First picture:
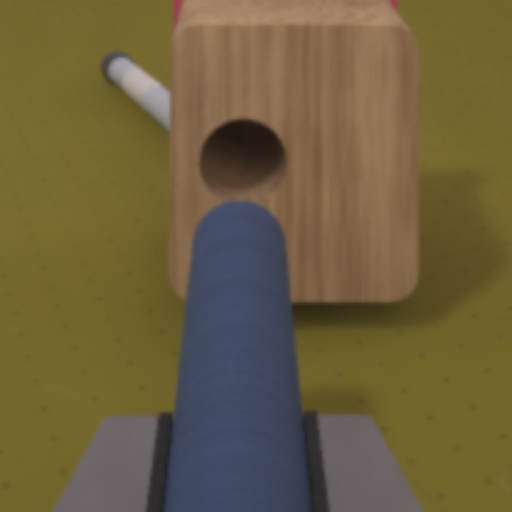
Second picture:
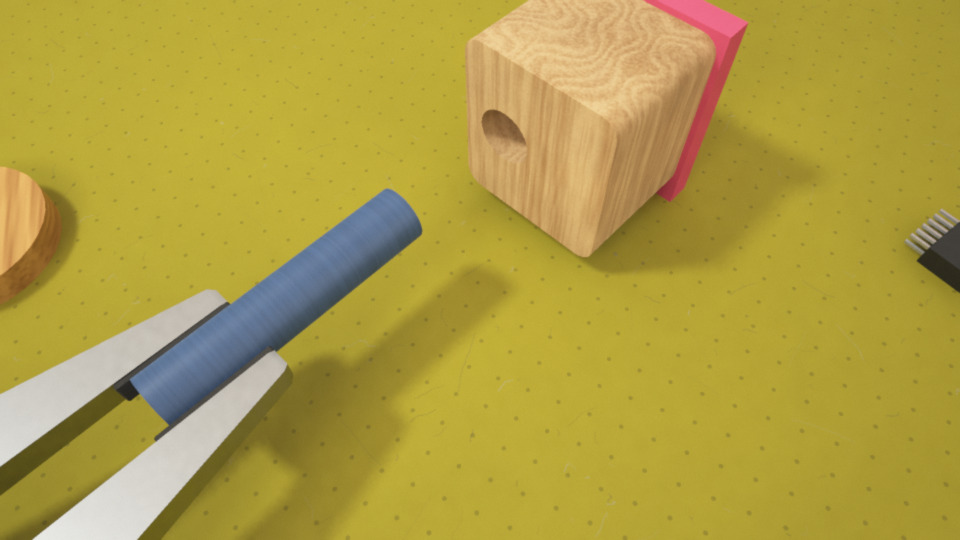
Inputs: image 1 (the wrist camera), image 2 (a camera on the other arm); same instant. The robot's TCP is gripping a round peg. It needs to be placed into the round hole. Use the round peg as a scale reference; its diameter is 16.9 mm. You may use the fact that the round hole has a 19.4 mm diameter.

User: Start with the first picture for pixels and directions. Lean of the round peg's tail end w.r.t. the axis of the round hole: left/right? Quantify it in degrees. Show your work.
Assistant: Tip at (239, 247)
50 mm back along its center line: (238, 419)
If it were straight, that would be at (238, 418)
The difference has a component of 0.5 px left
At about 7.68 px/mm, that's 0.5 / 7.68 = 0.1 mm
Its tail end leans asin(0.1 / 50) = 0° that way
Answer: 0 degrees
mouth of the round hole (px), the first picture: (242, 162)
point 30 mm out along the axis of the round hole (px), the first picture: (243, 219)
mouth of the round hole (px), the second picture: (504, 137)
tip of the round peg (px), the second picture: (402, 212)
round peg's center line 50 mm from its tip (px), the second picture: (259, 323)
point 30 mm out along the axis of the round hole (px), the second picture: (435, 190)
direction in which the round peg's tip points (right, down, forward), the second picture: [0.69, -0.61, 0.39]
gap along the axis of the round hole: 42.5 mm
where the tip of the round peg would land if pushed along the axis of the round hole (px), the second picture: (502, 135)
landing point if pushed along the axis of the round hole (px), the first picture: (239, 161)

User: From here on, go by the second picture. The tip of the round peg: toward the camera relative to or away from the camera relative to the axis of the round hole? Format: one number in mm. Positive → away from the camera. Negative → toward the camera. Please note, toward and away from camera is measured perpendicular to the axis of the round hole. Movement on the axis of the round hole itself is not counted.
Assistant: 0.3

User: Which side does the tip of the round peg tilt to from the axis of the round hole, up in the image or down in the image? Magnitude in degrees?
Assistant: 0 degrees
